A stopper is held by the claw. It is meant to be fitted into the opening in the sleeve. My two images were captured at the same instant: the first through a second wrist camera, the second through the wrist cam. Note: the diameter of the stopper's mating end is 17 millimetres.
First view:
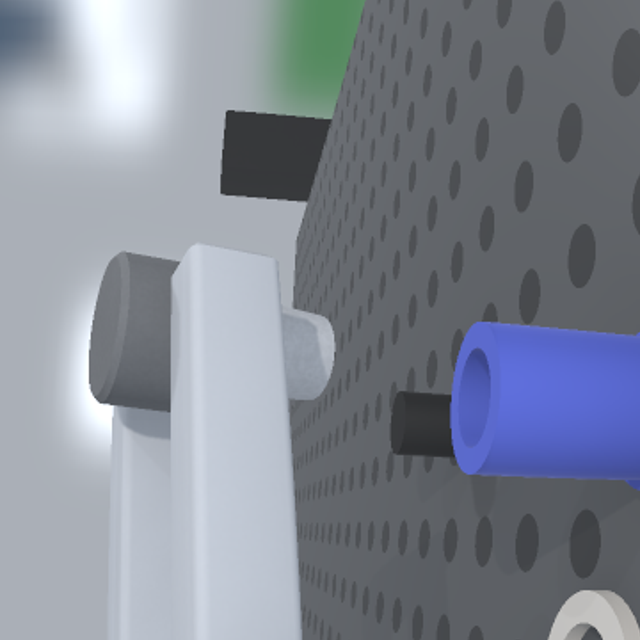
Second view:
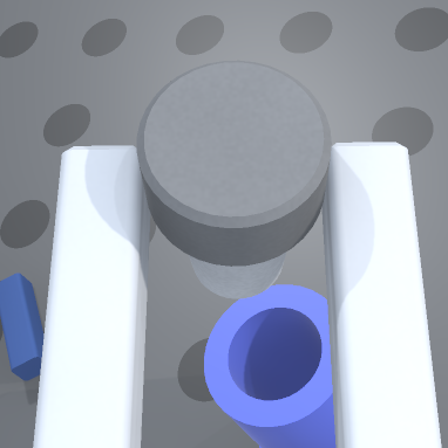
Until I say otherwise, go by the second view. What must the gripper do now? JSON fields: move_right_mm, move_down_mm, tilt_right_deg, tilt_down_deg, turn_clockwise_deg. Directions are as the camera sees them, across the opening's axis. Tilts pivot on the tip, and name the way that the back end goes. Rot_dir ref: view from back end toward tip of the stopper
{"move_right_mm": -3.5, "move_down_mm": 3.6, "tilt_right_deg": -19, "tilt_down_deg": -6, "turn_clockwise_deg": 0}
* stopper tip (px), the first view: [314, 357]
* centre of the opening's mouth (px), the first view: [473, 397]
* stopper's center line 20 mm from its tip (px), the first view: [203, 341]
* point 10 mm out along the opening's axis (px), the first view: [419, 394]
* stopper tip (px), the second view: [237, 255]
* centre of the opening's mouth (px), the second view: [274, 352]
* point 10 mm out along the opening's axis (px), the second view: [256, 330]
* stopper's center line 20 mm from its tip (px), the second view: [235, 197]
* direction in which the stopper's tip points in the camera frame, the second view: [0.00, 0.49, 0.87]
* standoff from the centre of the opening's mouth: 29.3 mm
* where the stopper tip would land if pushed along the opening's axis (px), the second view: [292, 331]
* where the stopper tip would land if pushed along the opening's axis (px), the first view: [478, 370]
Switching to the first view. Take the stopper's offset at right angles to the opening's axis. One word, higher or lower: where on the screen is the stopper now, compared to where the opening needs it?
higher
